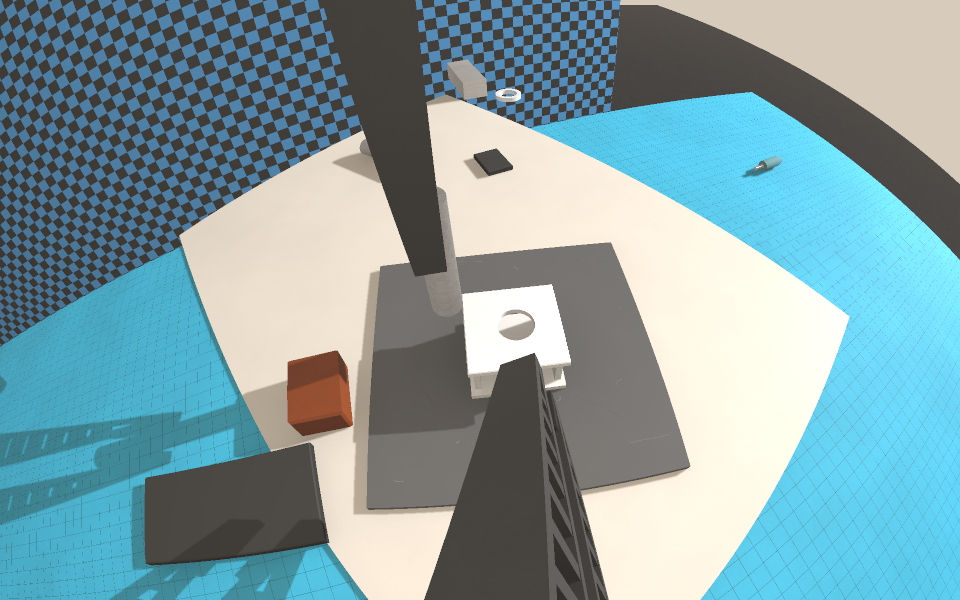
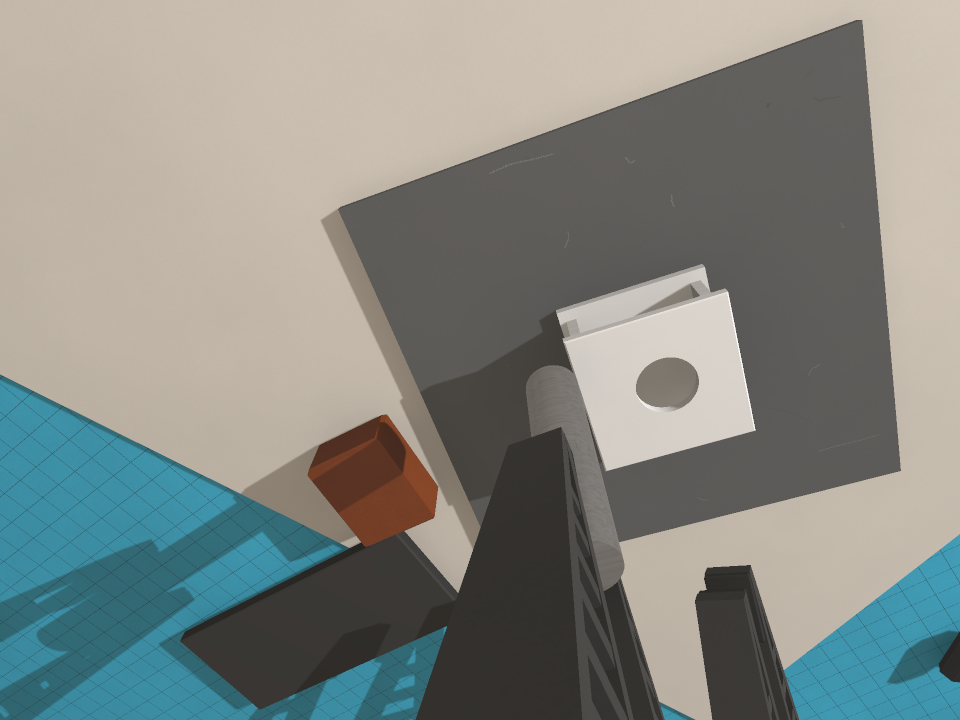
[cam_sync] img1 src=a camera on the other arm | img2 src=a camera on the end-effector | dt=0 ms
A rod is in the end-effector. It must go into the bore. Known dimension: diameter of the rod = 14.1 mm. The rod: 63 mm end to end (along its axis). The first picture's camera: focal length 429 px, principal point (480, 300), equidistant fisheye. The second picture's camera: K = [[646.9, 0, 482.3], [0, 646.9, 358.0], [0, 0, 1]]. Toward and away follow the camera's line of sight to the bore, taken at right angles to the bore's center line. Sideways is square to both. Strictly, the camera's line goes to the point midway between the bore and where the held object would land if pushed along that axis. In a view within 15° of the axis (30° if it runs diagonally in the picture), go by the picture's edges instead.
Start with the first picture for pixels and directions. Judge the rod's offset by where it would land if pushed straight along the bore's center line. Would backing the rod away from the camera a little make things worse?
Yes

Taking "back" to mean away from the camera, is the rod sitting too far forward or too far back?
too far back

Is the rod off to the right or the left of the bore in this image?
The left

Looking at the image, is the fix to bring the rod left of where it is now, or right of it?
The fix is to bring it right.

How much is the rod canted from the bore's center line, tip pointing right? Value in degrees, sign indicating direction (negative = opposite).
0

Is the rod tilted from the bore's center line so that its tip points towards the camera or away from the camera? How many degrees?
Away, 3 degrees

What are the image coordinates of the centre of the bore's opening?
(516, 324)

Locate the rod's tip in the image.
(447, 303)

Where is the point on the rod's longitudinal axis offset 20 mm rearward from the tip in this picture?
(441, 276)

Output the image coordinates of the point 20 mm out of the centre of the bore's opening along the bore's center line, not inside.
(516, 295)

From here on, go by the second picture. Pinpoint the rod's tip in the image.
(552, 388)

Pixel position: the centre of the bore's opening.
(667, 385)

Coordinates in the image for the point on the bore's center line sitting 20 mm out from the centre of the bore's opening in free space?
(686, 423)

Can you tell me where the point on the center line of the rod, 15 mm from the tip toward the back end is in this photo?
(558, 419)

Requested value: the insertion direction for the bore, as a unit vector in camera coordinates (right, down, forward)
[0.01, -0.44, 0.90]

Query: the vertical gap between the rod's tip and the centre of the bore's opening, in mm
4.9 mm

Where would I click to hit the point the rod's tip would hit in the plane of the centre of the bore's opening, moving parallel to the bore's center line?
(550, 379)

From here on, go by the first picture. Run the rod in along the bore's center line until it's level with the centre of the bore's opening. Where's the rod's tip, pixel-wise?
(448, 310)
